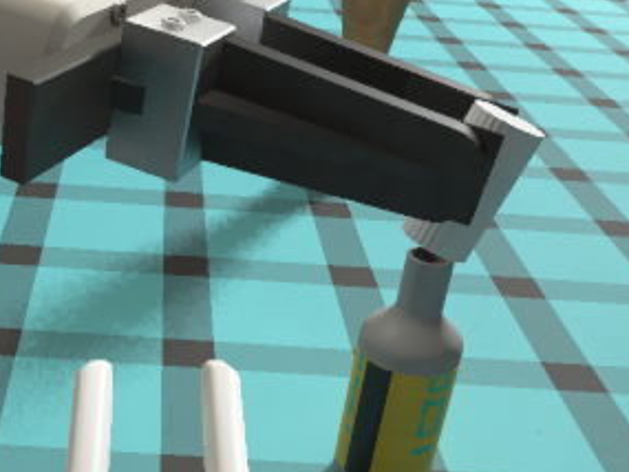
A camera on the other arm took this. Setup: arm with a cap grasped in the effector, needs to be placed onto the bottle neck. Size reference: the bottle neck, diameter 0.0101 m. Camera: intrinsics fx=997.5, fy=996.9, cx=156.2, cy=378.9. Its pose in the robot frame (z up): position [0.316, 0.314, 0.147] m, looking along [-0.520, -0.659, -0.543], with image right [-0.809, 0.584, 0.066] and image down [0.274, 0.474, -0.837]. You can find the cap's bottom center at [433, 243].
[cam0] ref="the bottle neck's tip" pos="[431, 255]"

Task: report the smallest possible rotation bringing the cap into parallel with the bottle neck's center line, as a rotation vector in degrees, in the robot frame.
[10, 17, 0]
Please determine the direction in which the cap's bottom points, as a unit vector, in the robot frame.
[0.28, -0.17, -0.94]
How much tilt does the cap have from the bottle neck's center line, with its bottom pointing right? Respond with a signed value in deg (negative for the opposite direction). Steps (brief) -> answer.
Bottom at [433, 243]
20 mm back along its center line: [485, 158]
If it were straight, that would be at [455, 151]
The difference has a component of 31.2 px right
At about 5.17 px/mm, that's 31.2 / 5.17 = 6.0 mm
Its tail end leans asin(6.0 / 20) = 17° that way, so its bottom points left
Final answer: -17
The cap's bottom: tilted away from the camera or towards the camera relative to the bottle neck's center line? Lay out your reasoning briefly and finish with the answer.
If it were straight, the cap would be seen about 67° from end-on
It's seen about 76° from end-on
Its tail end leans 76 - 67 = 9° away from the camera, so its bottom points towards the camera
Final answer: towards
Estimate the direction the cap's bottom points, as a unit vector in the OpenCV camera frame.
[-0.39, 0.79, 0.47]
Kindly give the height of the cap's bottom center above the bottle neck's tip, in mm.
2.7 mm
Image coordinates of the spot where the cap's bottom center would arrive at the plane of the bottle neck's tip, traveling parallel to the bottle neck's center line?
[431, 254]
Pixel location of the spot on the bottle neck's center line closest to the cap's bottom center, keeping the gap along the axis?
[434, 243]
